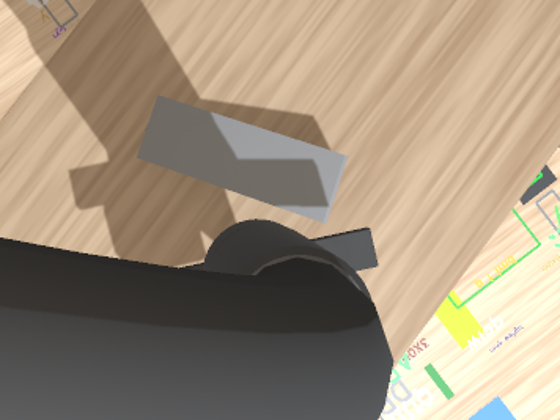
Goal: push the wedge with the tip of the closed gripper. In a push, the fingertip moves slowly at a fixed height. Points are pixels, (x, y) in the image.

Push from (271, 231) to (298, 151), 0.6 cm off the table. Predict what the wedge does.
It slides, and turns counterclockwise by about 35° (seen from above).
